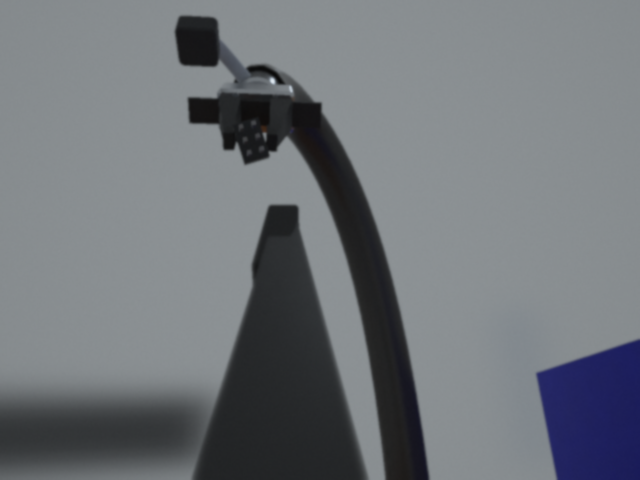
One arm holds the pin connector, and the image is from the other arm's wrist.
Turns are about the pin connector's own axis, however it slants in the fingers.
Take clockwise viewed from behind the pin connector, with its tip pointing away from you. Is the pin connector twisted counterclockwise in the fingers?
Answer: no
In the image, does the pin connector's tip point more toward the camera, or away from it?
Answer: toward
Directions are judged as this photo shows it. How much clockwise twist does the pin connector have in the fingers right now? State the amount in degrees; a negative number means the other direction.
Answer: -18
